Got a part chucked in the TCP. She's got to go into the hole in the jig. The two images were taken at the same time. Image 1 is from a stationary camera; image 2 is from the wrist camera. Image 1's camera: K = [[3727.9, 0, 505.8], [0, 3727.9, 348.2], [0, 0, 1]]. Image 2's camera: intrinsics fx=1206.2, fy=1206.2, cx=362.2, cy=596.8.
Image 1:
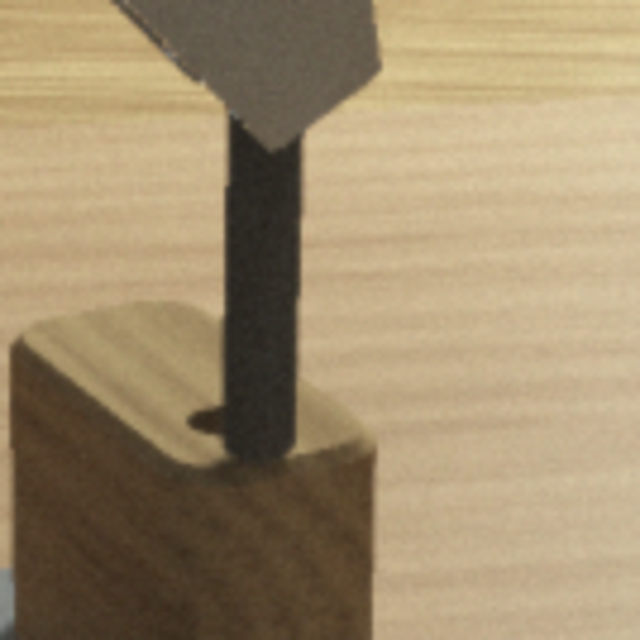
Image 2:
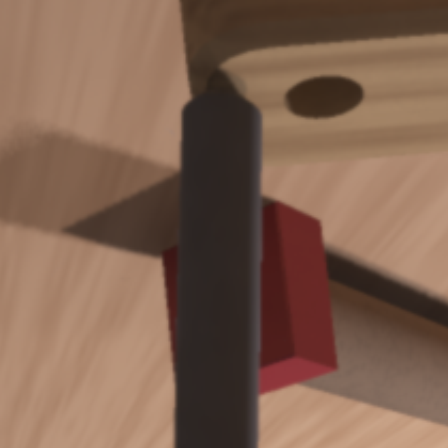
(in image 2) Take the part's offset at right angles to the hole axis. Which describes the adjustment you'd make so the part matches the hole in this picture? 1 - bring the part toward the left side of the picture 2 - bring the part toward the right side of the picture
2
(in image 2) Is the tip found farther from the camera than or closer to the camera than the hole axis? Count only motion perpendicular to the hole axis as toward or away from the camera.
closer
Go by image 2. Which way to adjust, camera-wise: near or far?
Far.
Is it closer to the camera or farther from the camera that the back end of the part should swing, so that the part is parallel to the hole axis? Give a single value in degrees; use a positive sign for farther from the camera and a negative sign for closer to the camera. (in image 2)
3
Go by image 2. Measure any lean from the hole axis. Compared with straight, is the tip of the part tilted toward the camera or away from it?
The tip is tilted 3° away from the camera.
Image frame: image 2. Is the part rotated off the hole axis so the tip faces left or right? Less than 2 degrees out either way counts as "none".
right
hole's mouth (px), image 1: (223, 421)
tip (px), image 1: (257, 452)
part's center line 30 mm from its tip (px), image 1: (264, 198)
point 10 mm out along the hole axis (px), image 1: (224, 335)
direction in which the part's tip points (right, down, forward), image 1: [-0.05, 0.87, 0.48]
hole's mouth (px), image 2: (323, 97)
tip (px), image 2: (222, 104)
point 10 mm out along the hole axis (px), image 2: (335, 193)
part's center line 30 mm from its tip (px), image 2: (217, 398)
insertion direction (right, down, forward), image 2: [-0.11, -0.99, 0.11]
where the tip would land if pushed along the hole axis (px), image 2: (221, 99)
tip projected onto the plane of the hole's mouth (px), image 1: (257, 456)
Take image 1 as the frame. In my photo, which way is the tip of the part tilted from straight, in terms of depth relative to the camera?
Away from the camera
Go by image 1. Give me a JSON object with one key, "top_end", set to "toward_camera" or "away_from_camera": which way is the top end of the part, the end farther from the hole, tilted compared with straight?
{"top_end": "toward_camera"}
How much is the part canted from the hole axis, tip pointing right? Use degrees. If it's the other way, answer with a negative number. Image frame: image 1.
-1
